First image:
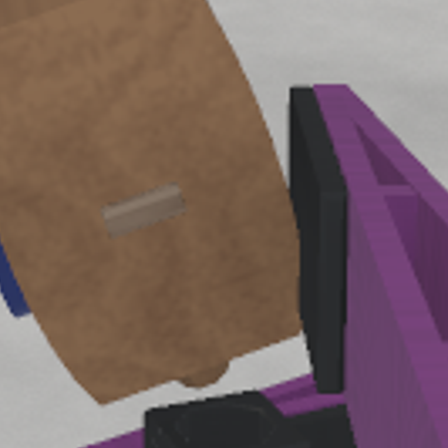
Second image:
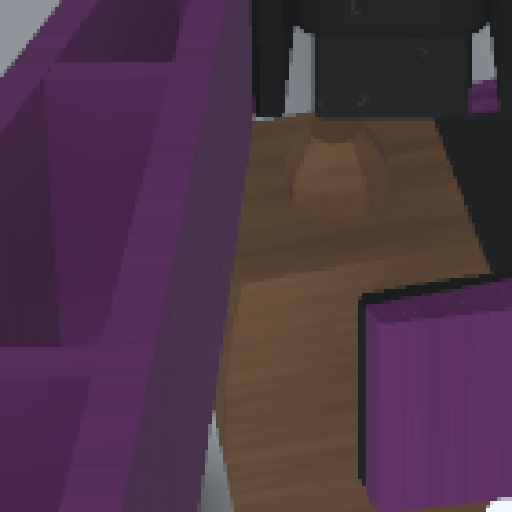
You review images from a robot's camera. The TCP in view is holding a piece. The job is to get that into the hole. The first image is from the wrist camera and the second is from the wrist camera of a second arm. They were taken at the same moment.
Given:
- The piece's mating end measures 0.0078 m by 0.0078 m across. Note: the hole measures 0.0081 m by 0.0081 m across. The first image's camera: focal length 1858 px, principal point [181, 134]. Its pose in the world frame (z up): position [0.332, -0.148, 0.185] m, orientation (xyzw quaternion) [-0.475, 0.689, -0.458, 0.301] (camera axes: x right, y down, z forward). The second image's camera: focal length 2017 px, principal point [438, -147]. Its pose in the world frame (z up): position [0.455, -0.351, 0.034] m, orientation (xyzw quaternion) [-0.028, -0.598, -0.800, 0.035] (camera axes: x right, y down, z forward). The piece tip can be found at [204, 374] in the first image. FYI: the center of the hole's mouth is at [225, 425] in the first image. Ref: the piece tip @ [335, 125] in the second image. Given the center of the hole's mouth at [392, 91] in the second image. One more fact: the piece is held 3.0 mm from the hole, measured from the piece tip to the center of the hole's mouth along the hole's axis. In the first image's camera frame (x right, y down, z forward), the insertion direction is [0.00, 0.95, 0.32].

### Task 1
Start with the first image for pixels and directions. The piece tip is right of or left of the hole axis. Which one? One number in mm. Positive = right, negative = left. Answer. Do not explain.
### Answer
-2
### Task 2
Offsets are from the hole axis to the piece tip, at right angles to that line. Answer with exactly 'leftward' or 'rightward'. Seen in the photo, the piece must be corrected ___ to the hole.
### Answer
rightward
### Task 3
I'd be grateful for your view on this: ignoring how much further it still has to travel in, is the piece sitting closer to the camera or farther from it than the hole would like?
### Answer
farther
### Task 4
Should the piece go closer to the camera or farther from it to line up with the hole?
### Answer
Closer
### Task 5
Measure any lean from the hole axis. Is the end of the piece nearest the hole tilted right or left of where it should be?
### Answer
right
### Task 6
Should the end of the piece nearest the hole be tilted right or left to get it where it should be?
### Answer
left
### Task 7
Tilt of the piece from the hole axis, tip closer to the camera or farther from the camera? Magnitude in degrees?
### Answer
farther, 8 deg
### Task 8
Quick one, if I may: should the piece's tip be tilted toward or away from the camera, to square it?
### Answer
Toward
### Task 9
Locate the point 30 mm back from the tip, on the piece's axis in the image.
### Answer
[100, 85]
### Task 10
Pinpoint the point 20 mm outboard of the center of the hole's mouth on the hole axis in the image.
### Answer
[226, 214]
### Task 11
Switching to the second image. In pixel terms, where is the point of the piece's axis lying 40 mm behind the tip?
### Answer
[346, 460]
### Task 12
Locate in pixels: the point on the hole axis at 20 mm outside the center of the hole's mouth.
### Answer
[392, 321]
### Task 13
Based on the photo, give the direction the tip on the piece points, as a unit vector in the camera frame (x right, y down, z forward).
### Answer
[0.00, -0.83, -0.56]
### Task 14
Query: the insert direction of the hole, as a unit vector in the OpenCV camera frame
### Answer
[0.01, -0.96, -0.27]
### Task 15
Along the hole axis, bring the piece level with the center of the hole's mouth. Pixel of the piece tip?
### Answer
[335, 90]
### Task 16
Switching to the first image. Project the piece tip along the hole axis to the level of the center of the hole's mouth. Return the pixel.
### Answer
[204, 404]
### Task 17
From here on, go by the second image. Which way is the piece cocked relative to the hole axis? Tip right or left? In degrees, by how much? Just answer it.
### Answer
left, 1 deg
